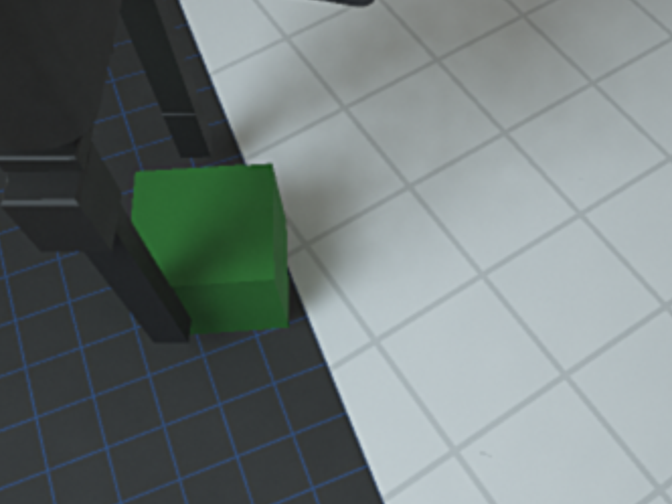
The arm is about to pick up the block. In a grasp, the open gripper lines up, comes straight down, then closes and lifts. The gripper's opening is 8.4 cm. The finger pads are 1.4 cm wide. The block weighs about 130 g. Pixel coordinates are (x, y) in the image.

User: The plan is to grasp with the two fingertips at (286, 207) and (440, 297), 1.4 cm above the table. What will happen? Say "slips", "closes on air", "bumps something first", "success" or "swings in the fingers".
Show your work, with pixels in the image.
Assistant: Way in: a finger hits the block at (272, 168).
Answer: bumps something first
